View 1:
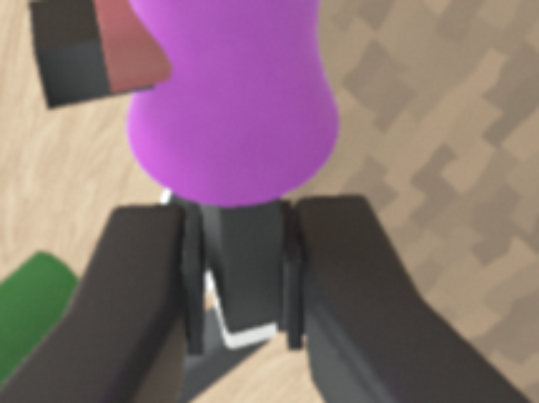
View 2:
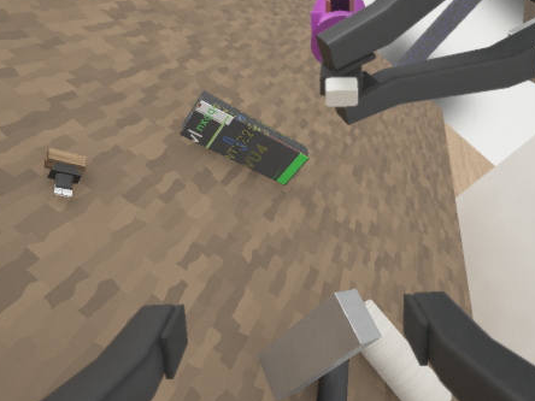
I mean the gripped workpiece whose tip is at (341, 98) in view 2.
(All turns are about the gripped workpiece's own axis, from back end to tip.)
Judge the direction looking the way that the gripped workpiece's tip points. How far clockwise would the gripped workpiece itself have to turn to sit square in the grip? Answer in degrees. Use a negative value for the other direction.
12.6
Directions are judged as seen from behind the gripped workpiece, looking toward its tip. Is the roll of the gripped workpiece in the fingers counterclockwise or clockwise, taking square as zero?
Counterclockwise
